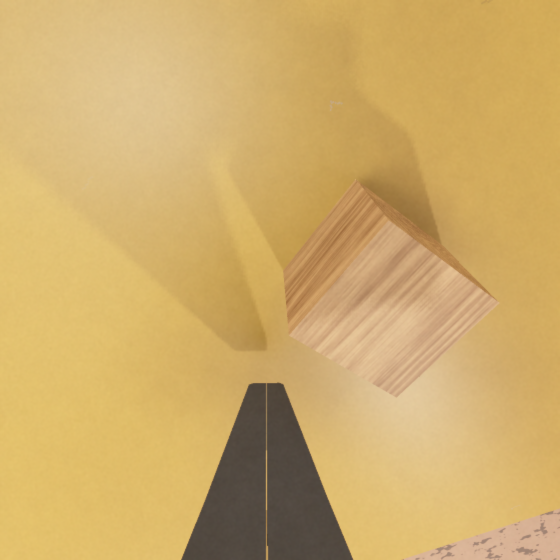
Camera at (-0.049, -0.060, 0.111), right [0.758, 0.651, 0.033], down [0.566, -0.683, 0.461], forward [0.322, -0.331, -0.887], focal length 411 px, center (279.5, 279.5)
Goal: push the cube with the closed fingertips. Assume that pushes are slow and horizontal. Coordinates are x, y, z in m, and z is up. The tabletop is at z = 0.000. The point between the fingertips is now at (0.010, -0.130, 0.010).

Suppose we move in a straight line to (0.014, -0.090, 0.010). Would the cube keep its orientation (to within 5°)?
No

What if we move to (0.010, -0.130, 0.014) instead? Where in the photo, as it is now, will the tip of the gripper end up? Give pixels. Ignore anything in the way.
(266, 395)
